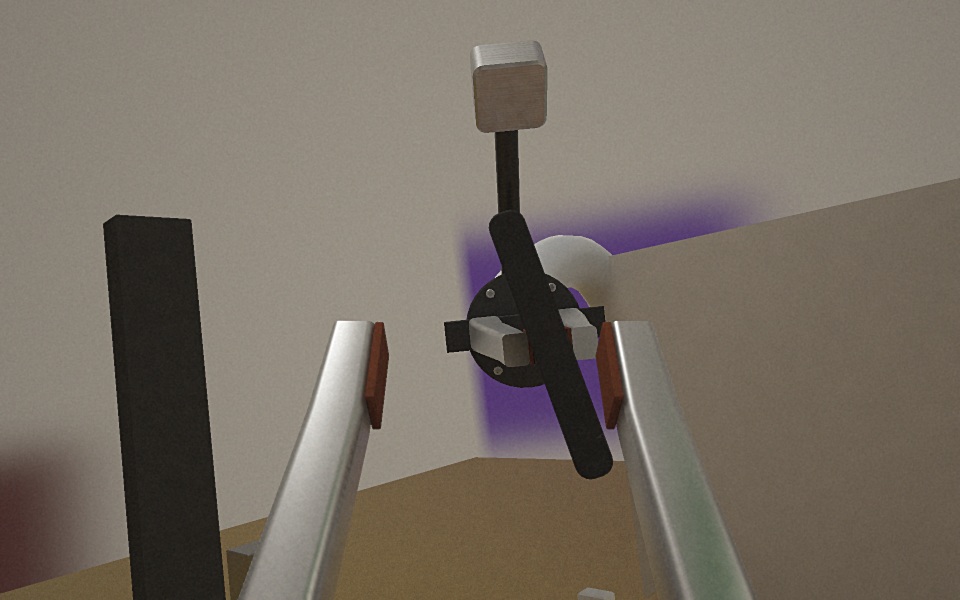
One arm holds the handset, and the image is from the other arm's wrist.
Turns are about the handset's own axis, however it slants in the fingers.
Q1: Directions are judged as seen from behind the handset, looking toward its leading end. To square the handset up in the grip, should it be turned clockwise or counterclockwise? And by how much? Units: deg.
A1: Counterclockwise, 14°
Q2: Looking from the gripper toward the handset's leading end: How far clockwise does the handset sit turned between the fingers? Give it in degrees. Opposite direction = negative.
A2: 14
